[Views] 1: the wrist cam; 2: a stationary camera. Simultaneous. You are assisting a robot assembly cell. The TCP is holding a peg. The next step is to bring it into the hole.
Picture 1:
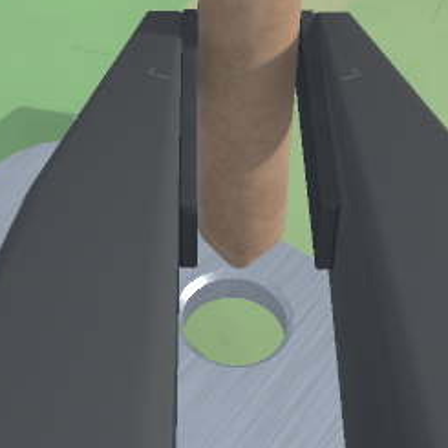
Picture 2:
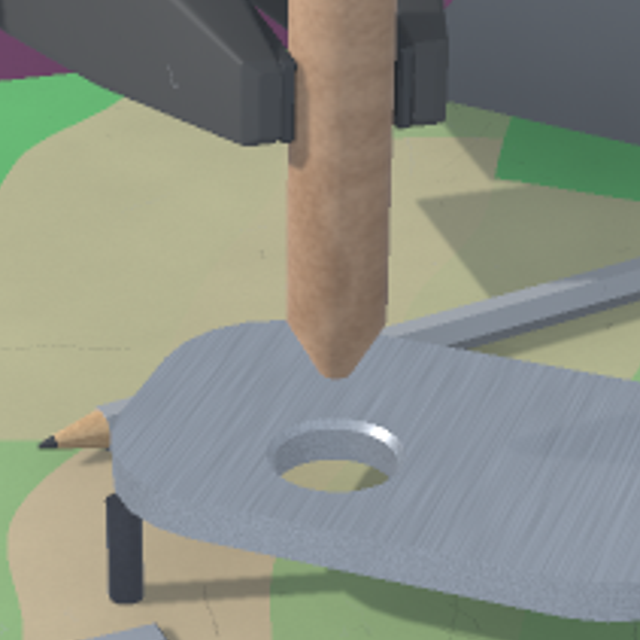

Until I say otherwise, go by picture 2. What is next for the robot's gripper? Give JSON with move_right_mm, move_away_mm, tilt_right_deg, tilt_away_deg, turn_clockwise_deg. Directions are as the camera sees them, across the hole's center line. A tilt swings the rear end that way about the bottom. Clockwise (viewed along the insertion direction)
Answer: {"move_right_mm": 0.3, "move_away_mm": 0.7, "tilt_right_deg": 0, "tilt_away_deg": 0, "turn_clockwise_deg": 0}
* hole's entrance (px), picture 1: (234,316)
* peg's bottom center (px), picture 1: (239,257)
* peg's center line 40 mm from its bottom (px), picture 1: (247,56)
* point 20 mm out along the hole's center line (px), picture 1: (237,231)
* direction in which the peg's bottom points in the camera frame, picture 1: [0.02, 0.82, 0.57]
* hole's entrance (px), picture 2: (335,454)
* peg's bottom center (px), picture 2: (335,370)
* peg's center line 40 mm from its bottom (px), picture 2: (341,92)
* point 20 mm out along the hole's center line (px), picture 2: (338,325)
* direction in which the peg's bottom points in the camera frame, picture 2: [-0.01, 0.84, 0.54]
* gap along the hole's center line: 13.5 mm
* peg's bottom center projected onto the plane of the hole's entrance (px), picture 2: (333,457)
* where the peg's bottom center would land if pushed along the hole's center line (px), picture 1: (237,313)
